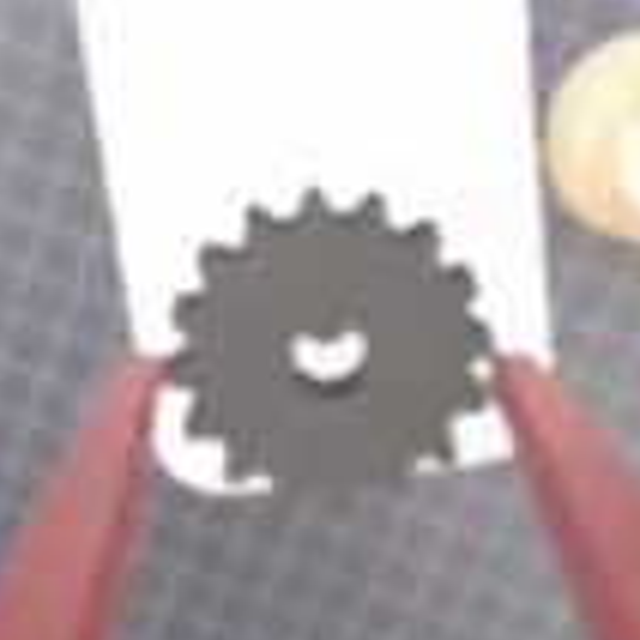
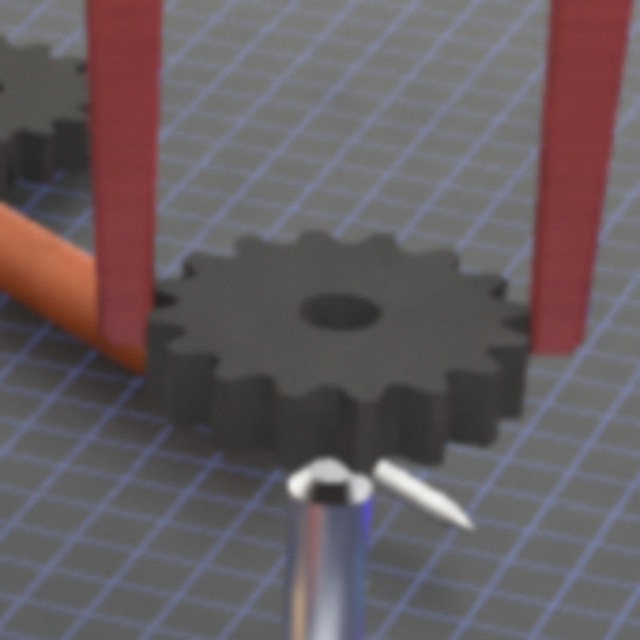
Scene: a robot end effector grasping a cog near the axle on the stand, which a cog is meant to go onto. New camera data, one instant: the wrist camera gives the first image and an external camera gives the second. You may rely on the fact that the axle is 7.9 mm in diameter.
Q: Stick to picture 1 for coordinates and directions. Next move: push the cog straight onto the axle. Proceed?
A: Yes. It's lined up and straight, so push it straight on.
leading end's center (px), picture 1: (327, 342)
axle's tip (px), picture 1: (325, 319)
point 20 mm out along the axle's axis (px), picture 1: (330, 371)
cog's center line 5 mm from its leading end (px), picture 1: (329, 355)
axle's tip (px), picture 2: (331, 471)
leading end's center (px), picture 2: (335, 385)
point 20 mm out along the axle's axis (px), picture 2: (341, 283)
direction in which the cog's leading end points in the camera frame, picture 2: [-0.04, 0.89, 0.45]
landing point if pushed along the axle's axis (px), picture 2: (331, 470)
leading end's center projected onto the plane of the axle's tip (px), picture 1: (325, 319)

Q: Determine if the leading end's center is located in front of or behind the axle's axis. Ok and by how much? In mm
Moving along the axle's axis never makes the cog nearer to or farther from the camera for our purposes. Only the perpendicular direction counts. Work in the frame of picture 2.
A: 0.0 mm
